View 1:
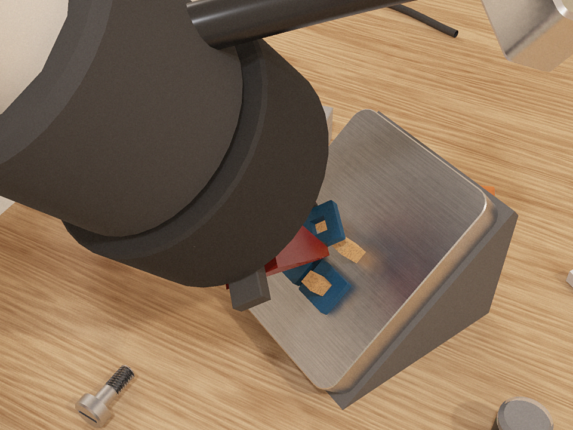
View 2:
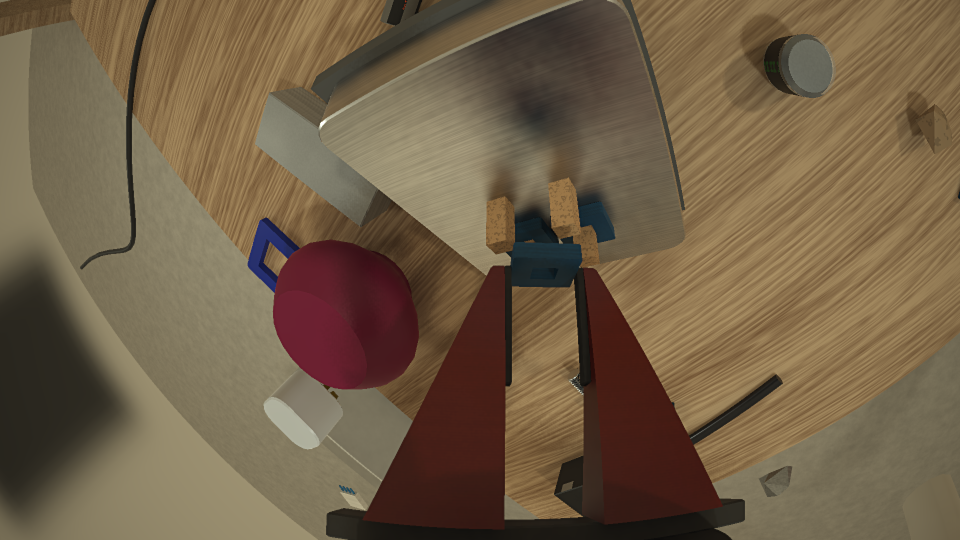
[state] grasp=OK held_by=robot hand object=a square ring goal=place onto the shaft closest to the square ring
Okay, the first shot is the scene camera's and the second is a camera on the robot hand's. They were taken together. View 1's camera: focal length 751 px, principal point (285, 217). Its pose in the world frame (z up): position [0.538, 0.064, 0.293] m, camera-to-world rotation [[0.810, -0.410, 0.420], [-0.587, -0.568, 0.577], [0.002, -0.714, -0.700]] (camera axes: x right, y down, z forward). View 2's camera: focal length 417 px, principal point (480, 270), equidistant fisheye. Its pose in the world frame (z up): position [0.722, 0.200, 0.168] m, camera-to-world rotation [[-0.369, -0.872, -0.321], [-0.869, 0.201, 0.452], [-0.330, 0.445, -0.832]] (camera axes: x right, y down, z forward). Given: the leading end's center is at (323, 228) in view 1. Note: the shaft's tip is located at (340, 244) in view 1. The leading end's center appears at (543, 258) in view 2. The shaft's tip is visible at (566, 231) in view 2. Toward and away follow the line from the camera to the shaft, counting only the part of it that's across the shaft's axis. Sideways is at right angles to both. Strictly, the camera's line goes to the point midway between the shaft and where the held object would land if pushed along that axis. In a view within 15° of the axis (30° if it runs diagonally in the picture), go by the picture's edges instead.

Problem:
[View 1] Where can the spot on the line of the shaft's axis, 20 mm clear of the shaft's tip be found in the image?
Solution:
(318, 230)
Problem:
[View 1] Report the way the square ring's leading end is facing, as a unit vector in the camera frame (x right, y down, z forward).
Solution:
[0.51, 0.30, 0.81]
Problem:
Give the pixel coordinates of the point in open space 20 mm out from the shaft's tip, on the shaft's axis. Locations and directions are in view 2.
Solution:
(572, 298)
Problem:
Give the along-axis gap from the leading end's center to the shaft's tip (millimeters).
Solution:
7.1 mm
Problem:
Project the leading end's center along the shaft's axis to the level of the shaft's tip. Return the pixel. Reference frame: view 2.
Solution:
(542, 236)
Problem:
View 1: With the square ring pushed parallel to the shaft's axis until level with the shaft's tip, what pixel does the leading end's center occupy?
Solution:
(331, 233)
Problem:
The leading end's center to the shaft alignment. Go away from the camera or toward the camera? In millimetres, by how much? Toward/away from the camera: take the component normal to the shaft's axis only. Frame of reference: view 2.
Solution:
Toward, 1.7 mm
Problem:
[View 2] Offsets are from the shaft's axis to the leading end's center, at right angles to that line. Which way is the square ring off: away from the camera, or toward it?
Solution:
away
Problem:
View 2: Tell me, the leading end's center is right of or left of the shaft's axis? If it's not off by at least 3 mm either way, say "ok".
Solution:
Left
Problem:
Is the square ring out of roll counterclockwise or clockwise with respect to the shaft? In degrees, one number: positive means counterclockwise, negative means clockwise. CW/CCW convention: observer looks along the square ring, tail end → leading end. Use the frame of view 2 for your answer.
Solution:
-30
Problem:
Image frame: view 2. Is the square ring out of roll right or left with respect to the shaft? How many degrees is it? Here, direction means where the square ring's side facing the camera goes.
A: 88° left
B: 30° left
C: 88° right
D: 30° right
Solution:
D
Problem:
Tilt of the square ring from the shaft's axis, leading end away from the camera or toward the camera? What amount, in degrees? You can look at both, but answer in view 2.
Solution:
0°
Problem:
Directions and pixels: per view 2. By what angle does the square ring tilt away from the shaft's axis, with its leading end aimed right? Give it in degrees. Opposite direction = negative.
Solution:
0
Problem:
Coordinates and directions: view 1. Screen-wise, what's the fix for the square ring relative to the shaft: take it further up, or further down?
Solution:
Take it further down on the screen.
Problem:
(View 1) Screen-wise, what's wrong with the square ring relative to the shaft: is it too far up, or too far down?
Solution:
It's too far up on the screen.
